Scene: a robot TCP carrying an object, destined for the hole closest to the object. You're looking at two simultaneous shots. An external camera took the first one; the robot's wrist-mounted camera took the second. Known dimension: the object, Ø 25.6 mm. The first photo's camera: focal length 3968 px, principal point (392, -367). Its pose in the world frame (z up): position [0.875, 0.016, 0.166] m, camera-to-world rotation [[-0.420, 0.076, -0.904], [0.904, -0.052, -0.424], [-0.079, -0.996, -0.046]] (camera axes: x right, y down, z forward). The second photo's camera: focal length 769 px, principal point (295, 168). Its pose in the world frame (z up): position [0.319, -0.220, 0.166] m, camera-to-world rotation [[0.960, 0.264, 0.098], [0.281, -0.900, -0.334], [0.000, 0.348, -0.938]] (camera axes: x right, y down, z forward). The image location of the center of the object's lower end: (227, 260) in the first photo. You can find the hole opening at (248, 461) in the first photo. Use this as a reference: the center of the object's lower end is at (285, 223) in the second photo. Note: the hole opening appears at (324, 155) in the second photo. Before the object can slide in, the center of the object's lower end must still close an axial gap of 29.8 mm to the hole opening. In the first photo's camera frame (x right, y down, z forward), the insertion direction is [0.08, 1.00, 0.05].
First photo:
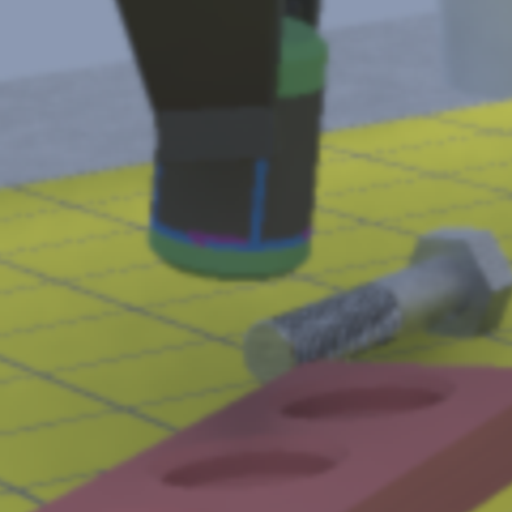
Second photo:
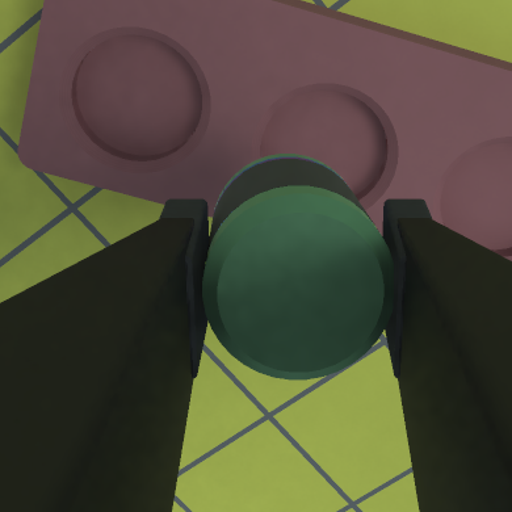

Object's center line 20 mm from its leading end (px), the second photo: (292, 255)
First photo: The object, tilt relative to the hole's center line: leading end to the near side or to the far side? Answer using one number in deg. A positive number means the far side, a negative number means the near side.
6
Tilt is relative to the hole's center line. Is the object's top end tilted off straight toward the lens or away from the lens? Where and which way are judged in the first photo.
Toward the lens, 6 degrees.
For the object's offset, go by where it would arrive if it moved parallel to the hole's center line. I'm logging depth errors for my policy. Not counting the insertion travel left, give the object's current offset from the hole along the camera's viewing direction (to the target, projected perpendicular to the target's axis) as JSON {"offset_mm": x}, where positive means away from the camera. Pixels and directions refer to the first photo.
{"offset_mm": 8.2}
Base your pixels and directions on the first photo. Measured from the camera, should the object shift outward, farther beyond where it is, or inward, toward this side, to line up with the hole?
Inward
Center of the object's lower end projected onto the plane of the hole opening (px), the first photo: (243, 448)
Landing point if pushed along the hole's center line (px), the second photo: (287, 165)
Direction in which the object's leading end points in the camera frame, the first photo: [-0.09, 0.99, 0.14]
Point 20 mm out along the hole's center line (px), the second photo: (328, 190)
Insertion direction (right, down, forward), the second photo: [0.00, -0.35, 0.94]
